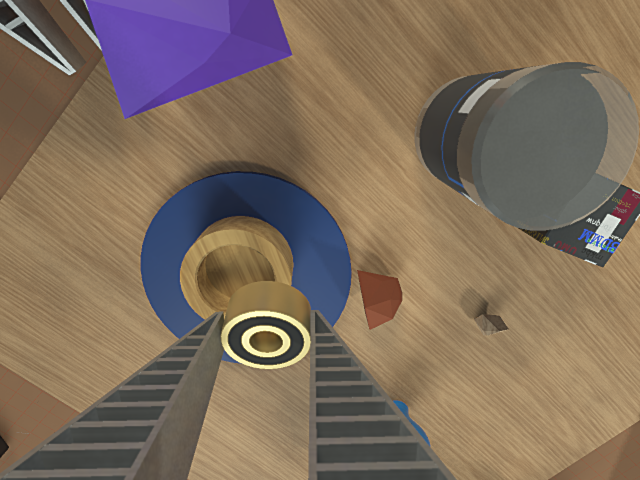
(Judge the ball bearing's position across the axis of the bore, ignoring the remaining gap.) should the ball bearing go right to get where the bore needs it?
no
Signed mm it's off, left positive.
-18.5 mm
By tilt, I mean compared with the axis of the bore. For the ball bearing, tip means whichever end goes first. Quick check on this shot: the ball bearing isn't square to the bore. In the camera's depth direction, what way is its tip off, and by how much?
Toward the camera, 16°
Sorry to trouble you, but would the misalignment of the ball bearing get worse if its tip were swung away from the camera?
No
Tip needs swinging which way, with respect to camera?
Away from the camera.
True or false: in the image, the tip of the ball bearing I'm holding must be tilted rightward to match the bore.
True
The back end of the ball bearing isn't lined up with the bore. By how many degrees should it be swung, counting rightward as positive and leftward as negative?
-5°
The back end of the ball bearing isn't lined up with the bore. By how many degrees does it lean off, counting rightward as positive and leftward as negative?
+5°
